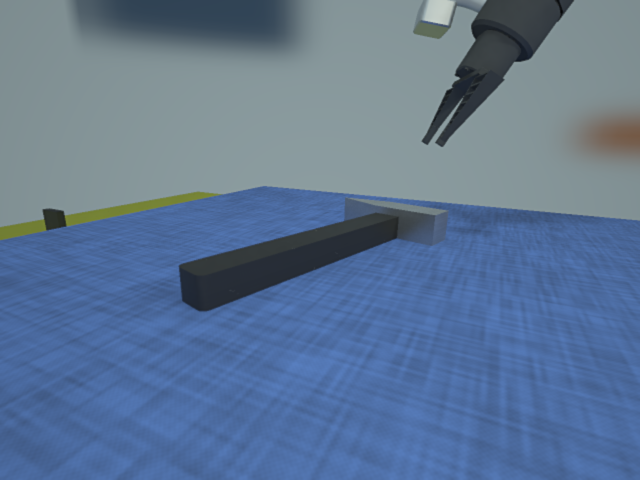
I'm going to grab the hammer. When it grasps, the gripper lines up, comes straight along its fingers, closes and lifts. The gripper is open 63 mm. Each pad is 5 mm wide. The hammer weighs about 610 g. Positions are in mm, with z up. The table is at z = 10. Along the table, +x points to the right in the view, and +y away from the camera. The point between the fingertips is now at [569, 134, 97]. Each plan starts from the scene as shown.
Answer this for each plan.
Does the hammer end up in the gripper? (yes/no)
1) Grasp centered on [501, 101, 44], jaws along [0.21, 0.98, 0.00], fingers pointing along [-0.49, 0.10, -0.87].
no
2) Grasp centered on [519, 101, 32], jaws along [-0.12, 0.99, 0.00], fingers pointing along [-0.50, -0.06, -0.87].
no
